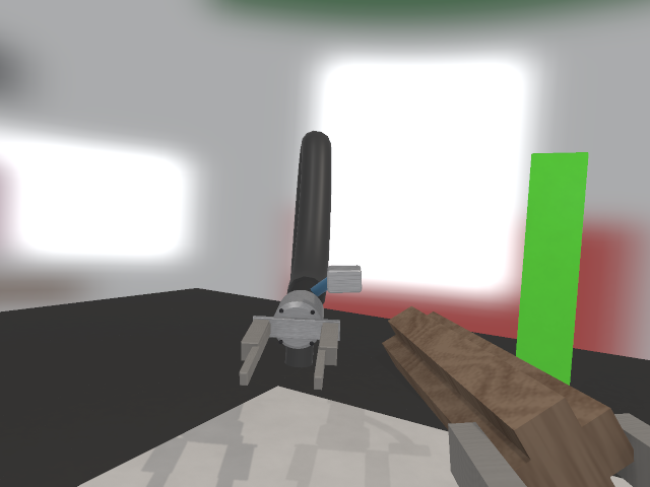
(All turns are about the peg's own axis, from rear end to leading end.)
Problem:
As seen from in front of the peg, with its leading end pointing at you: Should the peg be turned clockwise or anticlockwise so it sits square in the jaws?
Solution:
anticlockwise
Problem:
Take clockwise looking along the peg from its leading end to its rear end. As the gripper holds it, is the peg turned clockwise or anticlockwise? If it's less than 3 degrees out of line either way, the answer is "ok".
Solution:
clockwise
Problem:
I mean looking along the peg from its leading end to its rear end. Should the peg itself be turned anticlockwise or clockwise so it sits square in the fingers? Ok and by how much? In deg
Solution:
anticlockwise, 27 degrees
